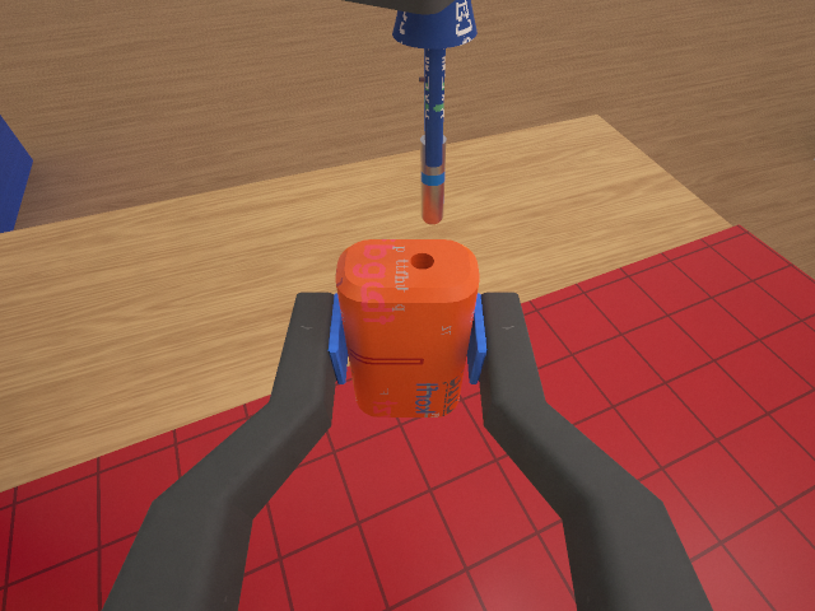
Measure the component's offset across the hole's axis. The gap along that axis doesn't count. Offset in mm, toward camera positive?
-2.8 mm
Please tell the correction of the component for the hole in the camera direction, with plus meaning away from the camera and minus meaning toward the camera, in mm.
-2.8 mm
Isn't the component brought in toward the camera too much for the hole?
No
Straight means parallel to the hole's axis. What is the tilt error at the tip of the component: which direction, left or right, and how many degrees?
Right, 1.8°
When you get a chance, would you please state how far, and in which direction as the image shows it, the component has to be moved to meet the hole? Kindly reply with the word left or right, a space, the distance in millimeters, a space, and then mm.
left 1.8 mm
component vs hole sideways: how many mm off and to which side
1.8 mm, right
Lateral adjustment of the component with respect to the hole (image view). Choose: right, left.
Left
